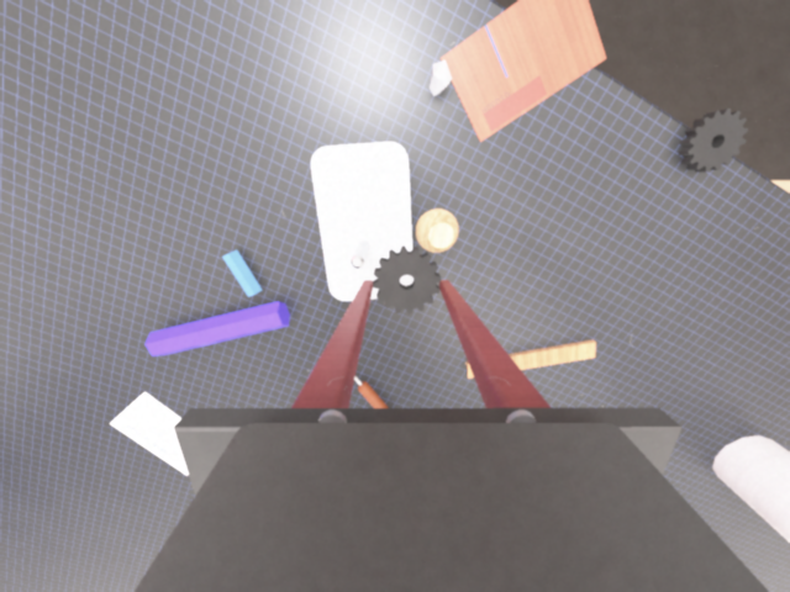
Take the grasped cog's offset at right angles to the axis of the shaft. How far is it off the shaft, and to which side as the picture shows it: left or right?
28 mm to the right
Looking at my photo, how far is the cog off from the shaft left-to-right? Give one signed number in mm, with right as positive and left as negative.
+28 mm
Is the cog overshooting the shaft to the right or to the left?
right
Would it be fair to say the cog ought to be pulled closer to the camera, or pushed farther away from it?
pulled
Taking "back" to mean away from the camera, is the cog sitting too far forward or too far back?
too far back
